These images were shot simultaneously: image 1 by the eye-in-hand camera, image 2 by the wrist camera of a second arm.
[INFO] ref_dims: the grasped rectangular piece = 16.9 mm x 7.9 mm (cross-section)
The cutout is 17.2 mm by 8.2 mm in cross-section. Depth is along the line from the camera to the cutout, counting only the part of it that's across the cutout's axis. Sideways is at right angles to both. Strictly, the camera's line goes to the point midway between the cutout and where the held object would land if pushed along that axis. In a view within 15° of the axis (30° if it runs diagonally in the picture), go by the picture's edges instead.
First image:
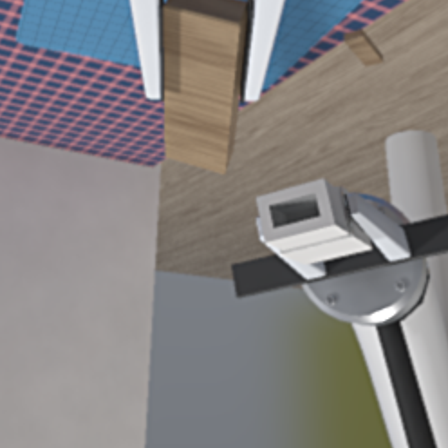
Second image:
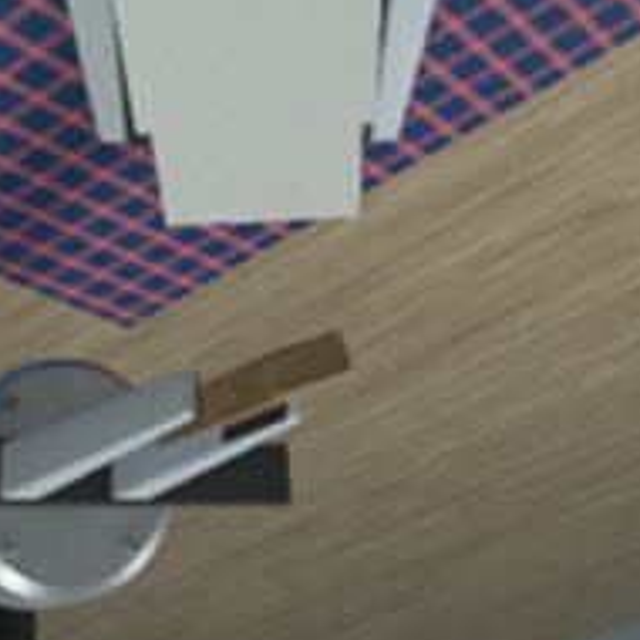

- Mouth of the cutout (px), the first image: (294, 210)
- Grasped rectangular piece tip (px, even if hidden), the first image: (199, 155)
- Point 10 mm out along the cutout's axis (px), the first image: (285, 205)
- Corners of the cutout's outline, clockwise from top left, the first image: (268, 205), (315, 192), (320, 216), (273, 228)
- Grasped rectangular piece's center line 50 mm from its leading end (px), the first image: (205, 18)
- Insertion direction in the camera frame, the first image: [0.42, 0.34, 0.84]
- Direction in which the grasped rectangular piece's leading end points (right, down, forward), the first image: [-0.03, 0.67, 0.74]
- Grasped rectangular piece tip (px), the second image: (310, 363)
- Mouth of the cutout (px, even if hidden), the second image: (261, 172)
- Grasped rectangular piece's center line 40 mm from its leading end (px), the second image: (215, 406)
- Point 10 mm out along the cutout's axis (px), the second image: (264, 217)
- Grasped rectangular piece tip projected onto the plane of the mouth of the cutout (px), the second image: (304, 137)
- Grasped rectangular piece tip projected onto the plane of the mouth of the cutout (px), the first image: (273, 198)

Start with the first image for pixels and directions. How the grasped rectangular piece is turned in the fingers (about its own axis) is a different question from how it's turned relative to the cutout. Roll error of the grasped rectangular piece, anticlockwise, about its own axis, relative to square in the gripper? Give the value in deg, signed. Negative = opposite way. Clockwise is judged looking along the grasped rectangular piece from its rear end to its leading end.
-18

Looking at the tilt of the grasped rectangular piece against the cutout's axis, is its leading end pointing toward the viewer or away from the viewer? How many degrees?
Away, 11°

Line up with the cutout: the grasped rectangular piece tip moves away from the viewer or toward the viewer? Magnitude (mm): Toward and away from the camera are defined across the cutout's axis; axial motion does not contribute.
Toward, 9 mm

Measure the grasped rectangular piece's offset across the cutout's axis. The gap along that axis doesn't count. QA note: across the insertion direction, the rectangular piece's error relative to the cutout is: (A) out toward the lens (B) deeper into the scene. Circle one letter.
B

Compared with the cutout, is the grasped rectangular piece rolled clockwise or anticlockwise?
Clockwise

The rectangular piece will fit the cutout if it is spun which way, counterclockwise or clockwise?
counterclockwise

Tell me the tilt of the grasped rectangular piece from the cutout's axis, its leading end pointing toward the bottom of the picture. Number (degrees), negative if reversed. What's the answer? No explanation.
31

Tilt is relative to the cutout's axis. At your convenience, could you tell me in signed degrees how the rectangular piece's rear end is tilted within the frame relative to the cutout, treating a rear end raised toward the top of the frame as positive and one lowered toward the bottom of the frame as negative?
+31°

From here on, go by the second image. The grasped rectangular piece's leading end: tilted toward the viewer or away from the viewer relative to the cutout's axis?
Toward

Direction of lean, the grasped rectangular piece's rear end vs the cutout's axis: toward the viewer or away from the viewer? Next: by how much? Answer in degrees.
Away, 17°

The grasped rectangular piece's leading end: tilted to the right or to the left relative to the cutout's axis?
Right

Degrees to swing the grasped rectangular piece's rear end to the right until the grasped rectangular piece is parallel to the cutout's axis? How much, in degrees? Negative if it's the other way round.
28
